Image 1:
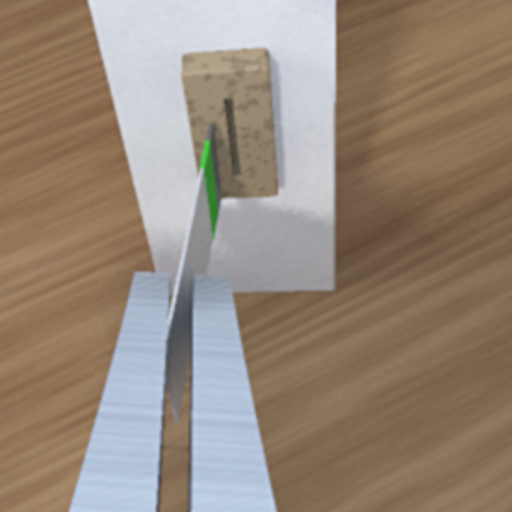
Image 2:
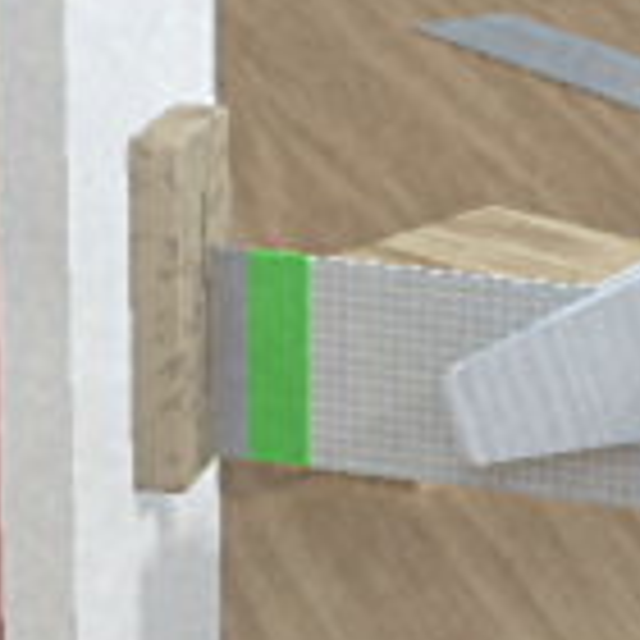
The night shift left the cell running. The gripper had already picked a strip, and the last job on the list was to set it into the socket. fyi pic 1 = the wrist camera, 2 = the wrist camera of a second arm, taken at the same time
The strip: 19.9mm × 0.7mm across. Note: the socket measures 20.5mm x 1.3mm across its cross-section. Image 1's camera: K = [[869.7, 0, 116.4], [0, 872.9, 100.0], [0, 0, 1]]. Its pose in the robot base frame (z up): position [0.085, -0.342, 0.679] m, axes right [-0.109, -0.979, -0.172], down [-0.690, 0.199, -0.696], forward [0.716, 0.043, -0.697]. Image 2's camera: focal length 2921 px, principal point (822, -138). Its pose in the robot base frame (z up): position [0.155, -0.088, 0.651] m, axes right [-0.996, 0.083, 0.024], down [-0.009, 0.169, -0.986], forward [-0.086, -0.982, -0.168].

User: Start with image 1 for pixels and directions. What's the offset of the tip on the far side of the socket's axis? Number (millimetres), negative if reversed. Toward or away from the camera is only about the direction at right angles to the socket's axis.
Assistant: +4.2

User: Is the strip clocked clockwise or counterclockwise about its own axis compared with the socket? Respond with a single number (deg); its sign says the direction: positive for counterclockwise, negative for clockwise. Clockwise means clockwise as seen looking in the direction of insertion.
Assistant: -1

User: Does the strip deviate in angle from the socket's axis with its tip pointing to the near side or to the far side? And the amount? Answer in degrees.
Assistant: 1° to the near side

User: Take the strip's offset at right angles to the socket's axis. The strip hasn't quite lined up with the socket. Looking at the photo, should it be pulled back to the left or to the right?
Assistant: It should be pulled back to the right.

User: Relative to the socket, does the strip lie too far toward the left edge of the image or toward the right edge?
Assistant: It lies too far toward the left edge.

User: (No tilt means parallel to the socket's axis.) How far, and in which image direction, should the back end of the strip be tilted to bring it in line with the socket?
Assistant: 9° to the right

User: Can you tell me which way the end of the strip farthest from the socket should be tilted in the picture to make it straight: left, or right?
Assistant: Right

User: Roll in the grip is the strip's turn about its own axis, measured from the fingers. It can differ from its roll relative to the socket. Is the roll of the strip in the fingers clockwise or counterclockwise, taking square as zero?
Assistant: counterclockwise
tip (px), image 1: (216, 160)
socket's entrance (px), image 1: (232, 140)
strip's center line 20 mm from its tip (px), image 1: (197, 254)
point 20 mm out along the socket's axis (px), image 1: (234, 233)
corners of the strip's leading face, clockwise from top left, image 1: (209, 123), (213, 123), (222, 195), (218, 194)
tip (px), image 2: (209, 350)
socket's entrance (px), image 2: (207, 297)
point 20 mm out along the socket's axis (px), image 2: (417, 309)
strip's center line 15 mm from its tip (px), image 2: (359, 368)
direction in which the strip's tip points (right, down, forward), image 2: [-0.97, -0.07, 0.25]
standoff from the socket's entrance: 1.2 mm
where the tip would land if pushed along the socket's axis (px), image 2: (197, 349)
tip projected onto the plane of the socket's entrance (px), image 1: (216, 155)
